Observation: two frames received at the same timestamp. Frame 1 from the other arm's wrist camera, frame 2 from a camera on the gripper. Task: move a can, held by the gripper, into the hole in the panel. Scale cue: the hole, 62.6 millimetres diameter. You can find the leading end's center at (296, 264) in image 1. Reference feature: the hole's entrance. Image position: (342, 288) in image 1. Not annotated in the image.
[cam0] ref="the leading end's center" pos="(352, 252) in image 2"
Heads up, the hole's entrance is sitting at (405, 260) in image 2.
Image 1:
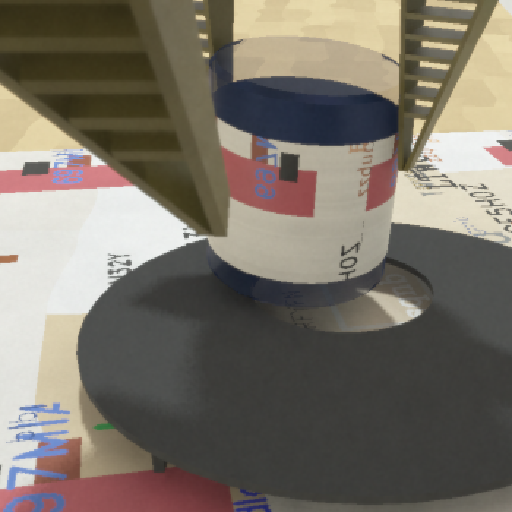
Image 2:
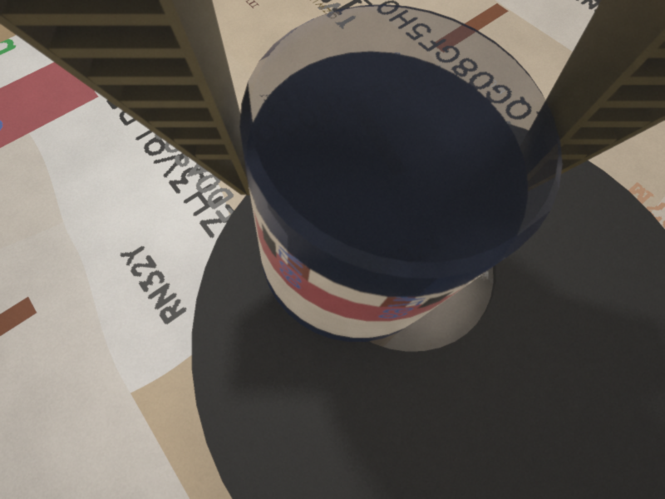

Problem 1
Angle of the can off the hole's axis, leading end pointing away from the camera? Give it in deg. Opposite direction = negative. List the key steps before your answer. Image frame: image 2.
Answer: If it were straight, the can would be seen about 24° from end-on
It's seen about 23° from end-on
Its tail end leans 24 - 23 = 1° closer to the camera, so its leading end points farther from the camera
Answer: 1
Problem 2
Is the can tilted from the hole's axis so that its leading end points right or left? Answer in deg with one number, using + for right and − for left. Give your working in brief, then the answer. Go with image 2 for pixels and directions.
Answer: Leading end at (352, 252)
50 mm back along its center line: (384, 173)
If it were straight, that would be at (362, 165)
The difference has a component of 23.5 px right
At about 4.34 px/mm, that's 23.5 / 4.34 = 5.4 mm
Its tail end leans asin(5.4 / 50) = 6° that way, so its leading end points left
Answer: -6
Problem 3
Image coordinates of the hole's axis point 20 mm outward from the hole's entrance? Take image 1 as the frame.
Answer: (343, 233)
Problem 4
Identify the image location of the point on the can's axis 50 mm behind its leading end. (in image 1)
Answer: (306, 126)
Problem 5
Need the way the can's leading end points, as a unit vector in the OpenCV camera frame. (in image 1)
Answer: [-0.11, 0.82, 0.57]
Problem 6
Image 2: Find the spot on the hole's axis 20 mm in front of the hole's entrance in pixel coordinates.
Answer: (416, 236)
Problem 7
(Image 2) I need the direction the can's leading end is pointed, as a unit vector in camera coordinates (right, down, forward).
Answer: [-0.10, 0.37, 0.93]
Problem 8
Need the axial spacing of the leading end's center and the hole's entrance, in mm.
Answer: 4.3 mm
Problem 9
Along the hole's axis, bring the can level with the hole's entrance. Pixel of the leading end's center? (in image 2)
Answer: (352, 256)
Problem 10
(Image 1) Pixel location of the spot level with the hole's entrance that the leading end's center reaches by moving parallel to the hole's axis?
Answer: (296, 275)
